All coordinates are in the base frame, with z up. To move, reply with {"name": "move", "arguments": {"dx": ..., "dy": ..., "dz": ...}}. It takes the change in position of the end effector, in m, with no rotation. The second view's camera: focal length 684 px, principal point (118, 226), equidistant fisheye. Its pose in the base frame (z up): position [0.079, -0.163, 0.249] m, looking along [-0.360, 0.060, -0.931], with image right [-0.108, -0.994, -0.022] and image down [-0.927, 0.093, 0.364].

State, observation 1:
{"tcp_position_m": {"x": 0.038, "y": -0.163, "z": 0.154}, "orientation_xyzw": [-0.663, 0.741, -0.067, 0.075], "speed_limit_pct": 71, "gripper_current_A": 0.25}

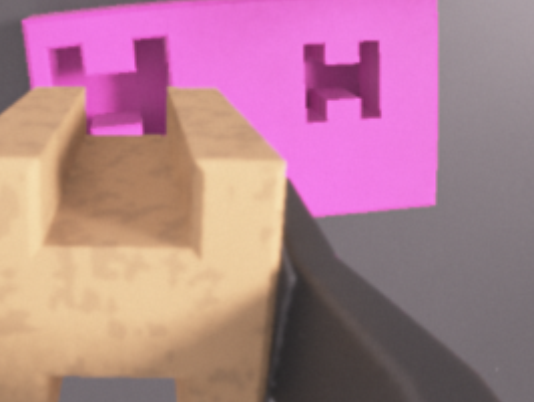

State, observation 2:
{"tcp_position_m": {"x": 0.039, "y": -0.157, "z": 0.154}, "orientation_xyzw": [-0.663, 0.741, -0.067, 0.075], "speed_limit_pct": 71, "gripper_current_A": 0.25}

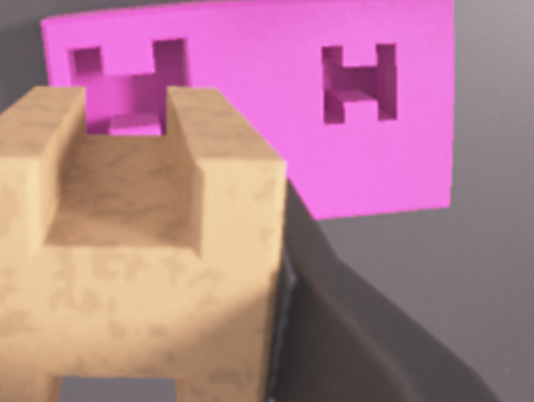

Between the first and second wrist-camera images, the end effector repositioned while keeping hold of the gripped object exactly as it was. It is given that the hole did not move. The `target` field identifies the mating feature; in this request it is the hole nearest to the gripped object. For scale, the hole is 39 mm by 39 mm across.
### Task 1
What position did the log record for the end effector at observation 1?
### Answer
{"x": 0.038, "y": -0.163, "z": 0.154}
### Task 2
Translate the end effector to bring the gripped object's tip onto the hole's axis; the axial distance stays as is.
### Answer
{"name": "move", "arguments": {"dx": 0.001, "dy": -0.001, "dz": 0.000}}
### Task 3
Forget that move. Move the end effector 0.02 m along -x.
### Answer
{"name": "move", "arguments": {"dx": -0.020, "dy": 0.000, "dz": 0.000}}
